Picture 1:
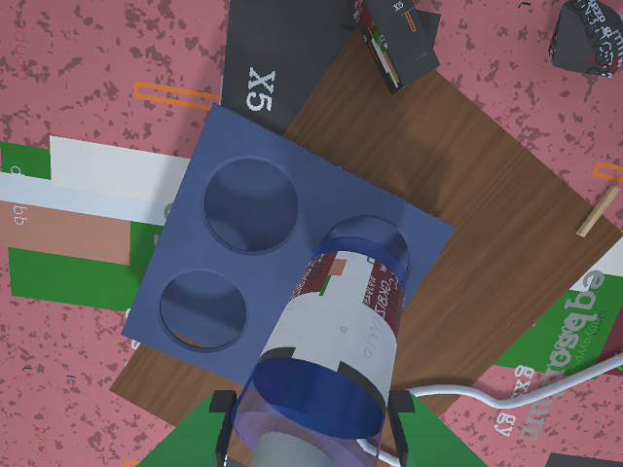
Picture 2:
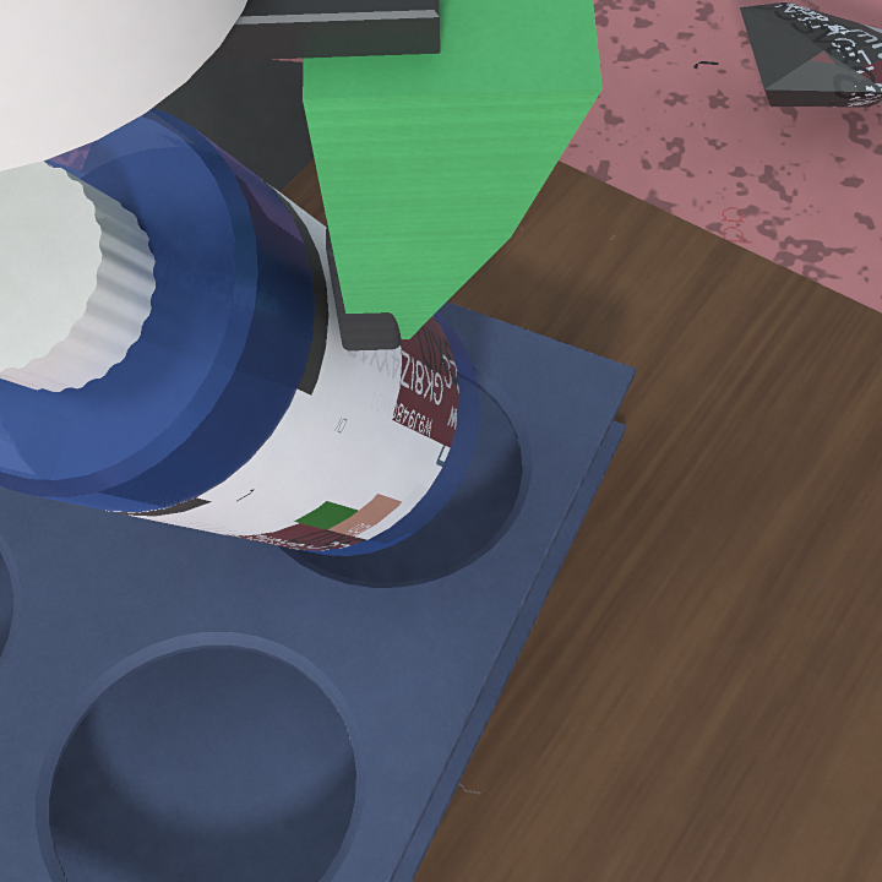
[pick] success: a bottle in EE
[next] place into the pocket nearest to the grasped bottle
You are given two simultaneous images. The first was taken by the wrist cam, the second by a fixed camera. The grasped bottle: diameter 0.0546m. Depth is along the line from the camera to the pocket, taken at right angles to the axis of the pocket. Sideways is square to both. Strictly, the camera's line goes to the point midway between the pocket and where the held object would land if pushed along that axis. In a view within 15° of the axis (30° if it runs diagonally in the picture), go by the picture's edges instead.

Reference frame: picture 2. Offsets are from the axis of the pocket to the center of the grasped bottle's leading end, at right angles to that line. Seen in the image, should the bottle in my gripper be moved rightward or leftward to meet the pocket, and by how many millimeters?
Rightward, 6.5 mm

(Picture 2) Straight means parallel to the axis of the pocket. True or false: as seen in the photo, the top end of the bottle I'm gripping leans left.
True

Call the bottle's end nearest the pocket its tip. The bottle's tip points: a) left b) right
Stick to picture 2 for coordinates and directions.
b

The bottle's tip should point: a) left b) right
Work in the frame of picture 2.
a

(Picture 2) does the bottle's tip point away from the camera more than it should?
yes

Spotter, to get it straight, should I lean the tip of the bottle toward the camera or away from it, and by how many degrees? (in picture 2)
Toward the camera, 20.4°
